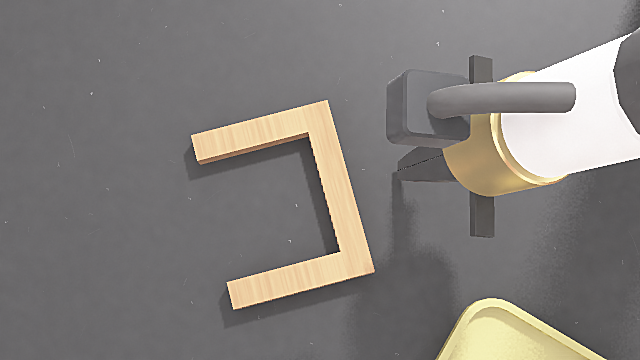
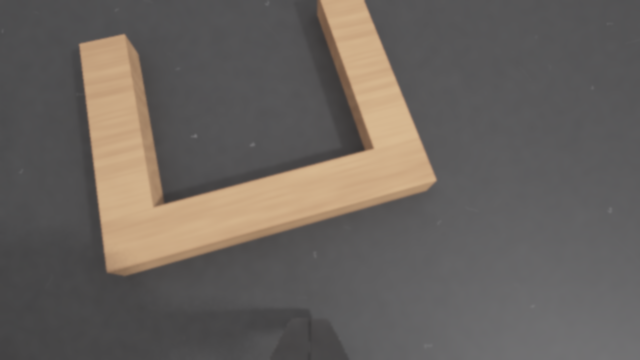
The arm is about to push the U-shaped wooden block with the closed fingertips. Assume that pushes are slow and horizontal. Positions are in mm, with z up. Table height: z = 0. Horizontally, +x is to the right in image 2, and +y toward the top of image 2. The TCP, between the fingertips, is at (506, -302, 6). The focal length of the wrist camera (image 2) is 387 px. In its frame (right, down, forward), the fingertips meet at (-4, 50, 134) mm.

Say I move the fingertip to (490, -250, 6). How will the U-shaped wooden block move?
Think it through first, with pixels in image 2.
The push goes from (309, 323) to (269, 179).
In image 2, it goes mostly up.
The center of mass is at (258, 142).
The push's line passes through the center of mass.
Pushing up, through the center of mass, slides it with almost no turn.
Answer: It slides along with almost no turn.

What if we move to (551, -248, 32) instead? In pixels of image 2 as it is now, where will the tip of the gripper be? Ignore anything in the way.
(446, 150)

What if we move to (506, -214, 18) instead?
(311, 81)

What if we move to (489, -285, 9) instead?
(259, 270)

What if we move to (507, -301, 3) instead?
(312, 320)
